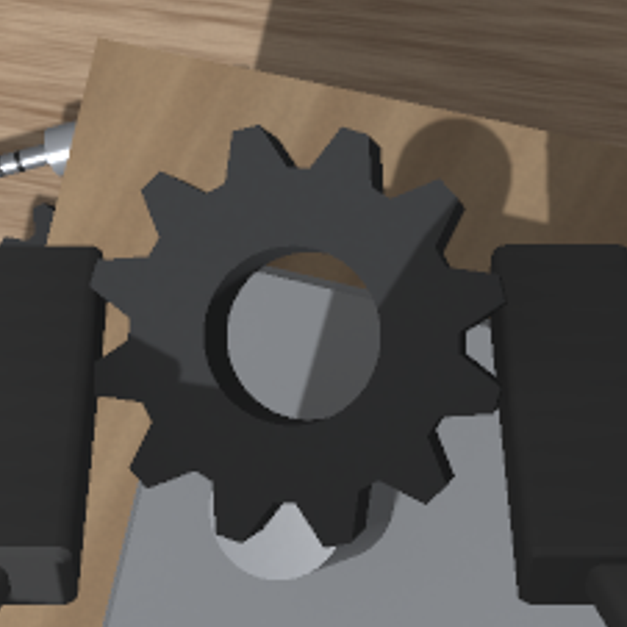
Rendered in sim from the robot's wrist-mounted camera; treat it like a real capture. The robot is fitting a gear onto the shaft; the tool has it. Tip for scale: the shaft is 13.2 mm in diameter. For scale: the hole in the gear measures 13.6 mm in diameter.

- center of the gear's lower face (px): (309, 335)
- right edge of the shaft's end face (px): (346, 510)
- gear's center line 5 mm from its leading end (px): (299, 335)
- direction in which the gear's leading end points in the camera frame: [0.16, 0.01, 0.99]
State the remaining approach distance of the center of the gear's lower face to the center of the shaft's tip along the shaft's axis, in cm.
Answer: Unclear when looking along the axis: probably 1.60 to 3.30 cm. A look from the side would settle it.
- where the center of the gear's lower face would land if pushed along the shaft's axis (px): (357, 348)
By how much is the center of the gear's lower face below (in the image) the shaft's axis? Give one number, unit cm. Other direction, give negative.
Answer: -1.50
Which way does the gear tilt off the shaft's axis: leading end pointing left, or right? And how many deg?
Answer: 4° left
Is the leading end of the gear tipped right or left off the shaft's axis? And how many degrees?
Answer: 4° left
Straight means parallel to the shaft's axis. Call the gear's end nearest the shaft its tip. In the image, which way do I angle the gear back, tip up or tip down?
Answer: Tip down
